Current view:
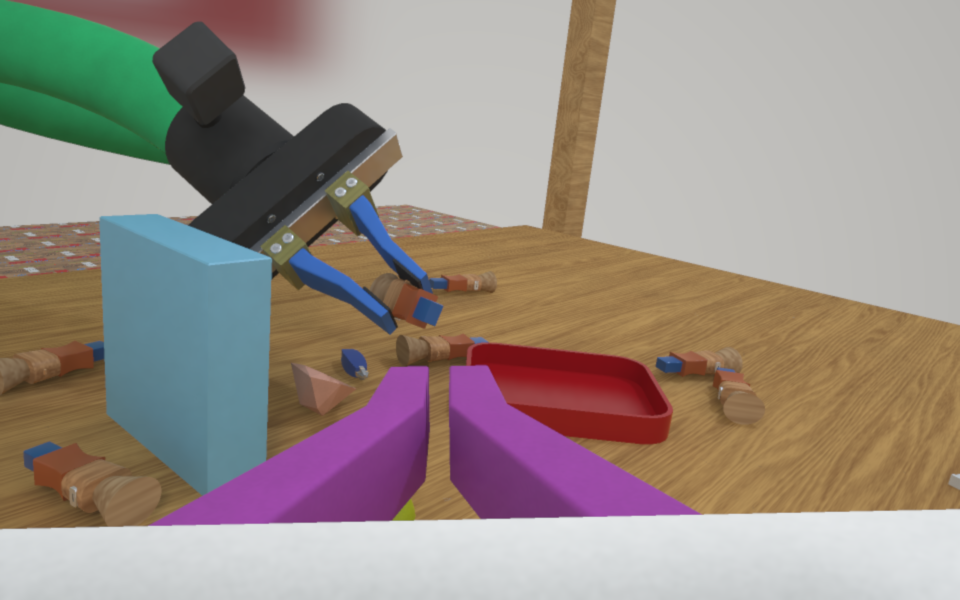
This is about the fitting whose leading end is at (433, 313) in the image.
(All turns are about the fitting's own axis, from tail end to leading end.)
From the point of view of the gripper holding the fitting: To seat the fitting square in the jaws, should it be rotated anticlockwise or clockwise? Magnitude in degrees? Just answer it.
anticlockwise, 26°

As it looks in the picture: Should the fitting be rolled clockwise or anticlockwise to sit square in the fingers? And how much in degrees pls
clockwise, 26°

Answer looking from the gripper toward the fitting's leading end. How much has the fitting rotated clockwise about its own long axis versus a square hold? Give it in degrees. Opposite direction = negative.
26

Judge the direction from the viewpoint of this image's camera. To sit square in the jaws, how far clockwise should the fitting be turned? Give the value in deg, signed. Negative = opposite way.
26

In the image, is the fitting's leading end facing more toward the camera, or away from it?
toward
